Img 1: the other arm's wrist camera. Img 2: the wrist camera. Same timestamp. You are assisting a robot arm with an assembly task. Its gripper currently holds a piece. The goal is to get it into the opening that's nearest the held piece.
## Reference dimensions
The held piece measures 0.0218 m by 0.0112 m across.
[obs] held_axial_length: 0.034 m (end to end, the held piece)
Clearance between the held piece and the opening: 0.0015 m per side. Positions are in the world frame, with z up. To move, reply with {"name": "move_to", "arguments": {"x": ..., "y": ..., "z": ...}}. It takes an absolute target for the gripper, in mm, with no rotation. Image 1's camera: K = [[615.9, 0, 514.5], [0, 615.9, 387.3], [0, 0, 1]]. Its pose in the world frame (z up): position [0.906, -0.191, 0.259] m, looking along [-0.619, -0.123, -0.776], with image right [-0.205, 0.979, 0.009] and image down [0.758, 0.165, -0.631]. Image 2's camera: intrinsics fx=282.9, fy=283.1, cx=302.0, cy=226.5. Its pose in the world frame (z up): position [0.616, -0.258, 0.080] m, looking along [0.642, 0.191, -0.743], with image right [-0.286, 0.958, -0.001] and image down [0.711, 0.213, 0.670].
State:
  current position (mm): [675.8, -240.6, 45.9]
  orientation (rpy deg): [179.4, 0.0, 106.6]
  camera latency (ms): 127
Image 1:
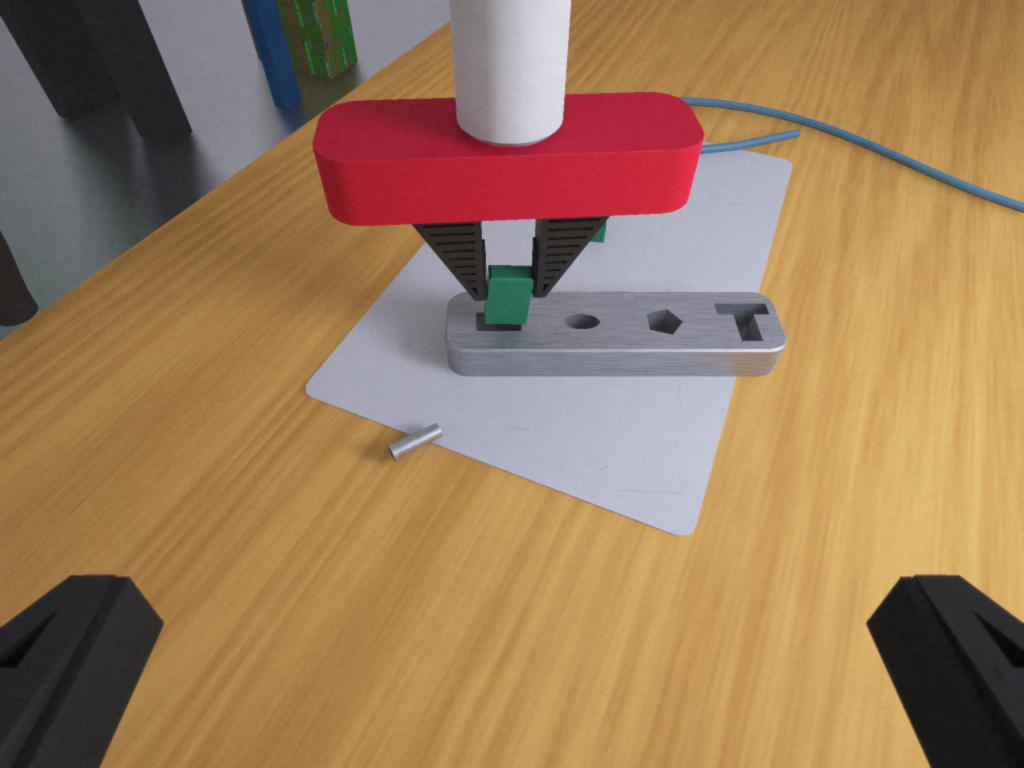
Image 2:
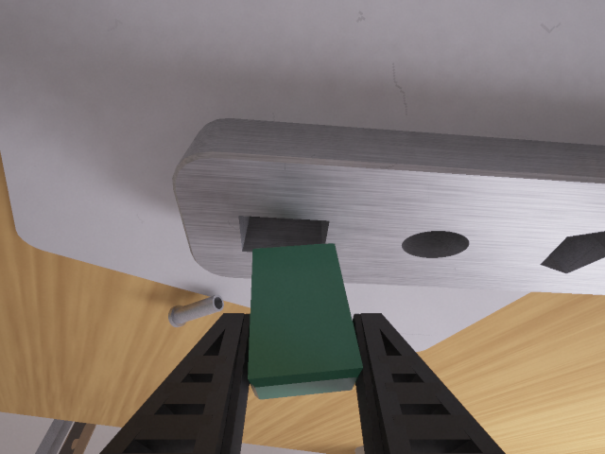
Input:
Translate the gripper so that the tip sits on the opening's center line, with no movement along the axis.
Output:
{"name": "move_to", "arguments": {"x": 674.3, "y": -244.3, "z": 45.9}}
